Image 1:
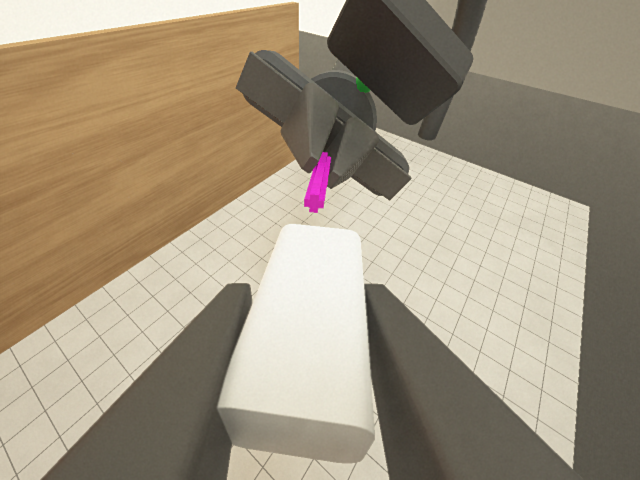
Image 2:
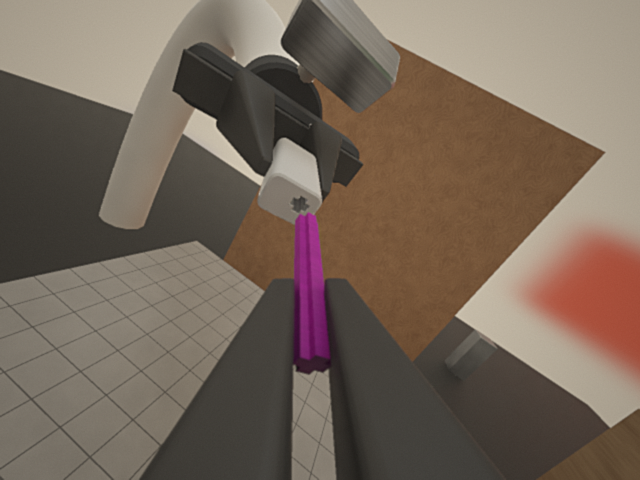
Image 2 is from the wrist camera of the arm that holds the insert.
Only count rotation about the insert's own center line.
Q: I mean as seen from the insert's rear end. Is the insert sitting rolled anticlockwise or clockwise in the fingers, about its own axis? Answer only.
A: Clockwise

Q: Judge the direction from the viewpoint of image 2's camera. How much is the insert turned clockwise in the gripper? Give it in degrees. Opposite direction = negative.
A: +31

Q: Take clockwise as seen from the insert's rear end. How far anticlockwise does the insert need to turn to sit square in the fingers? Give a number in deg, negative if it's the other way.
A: +31
